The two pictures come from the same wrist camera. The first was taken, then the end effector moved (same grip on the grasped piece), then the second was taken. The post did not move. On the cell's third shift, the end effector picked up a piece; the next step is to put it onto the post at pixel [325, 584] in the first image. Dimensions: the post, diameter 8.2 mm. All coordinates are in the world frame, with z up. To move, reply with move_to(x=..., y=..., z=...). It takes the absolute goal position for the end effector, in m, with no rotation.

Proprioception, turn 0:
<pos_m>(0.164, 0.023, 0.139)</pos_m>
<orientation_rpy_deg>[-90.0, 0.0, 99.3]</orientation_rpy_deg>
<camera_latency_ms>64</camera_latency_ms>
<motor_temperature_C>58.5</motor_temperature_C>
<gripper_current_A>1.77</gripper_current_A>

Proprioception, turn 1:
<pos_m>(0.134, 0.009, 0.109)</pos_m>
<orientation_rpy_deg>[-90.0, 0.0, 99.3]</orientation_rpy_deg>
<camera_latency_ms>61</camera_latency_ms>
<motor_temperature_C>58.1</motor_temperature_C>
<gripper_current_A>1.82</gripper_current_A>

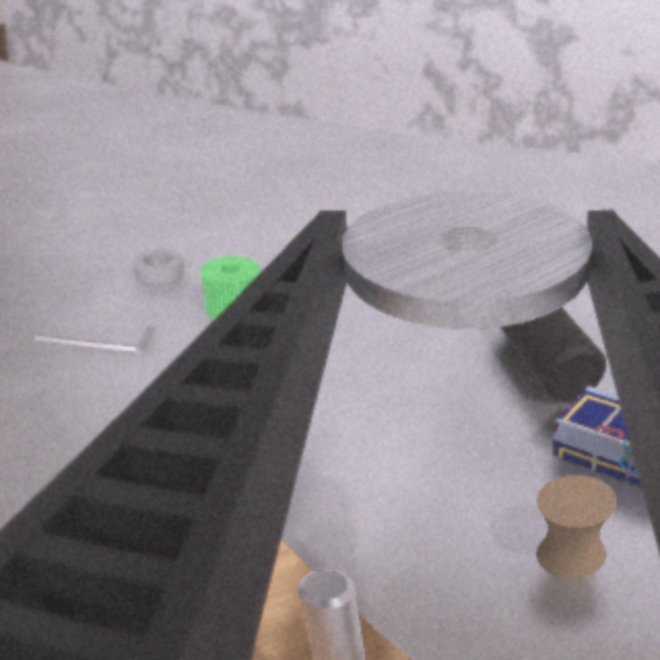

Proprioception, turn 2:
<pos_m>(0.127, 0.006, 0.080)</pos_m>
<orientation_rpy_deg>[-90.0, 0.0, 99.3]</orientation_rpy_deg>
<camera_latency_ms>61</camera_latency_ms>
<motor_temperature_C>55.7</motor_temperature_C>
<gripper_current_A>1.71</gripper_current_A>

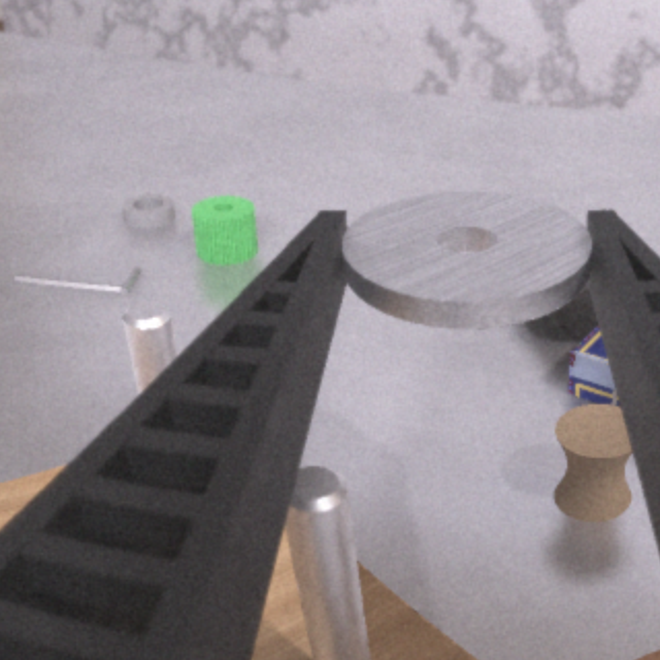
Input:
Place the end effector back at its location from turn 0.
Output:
move_to(x=0.164, y=0.023, z=0.139)
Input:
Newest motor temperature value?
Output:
55.7 C
